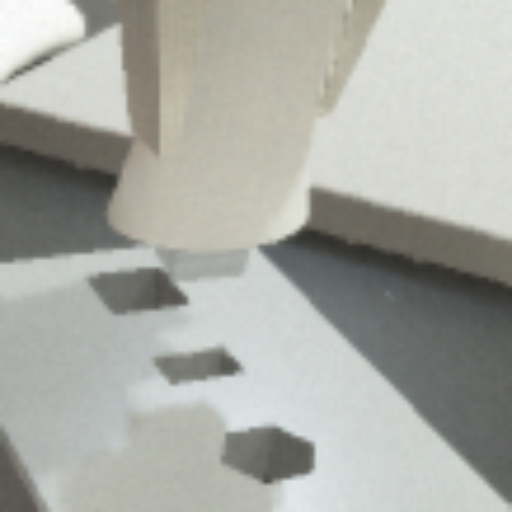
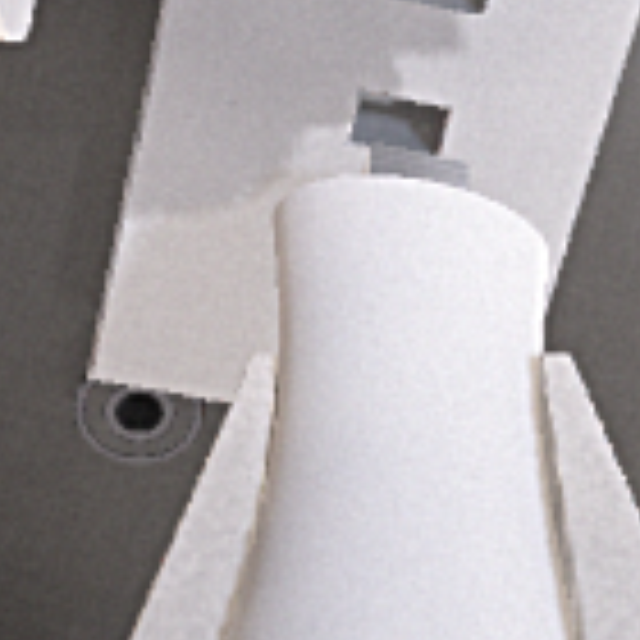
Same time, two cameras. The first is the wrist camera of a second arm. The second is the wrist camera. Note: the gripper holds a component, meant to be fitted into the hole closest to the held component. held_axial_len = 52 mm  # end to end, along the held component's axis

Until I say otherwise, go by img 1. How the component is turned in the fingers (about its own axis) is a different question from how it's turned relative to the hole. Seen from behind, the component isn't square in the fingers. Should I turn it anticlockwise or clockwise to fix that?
anticlockwise
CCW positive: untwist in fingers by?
+15°
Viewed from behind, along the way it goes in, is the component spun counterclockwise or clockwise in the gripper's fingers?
clockwise
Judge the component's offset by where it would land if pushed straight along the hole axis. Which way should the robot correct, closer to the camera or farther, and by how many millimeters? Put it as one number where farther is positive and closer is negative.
-2.6 mm
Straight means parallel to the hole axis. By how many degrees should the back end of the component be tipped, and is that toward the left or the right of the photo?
6°, toward the left.
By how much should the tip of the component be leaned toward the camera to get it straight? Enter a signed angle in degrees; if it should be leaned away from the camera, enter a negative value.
10°
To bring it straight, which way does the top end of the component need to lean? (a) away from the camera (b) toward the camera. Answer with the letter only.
a
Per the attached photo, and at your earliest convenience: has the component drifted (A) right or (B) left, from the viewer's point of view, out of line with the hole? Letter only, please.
B
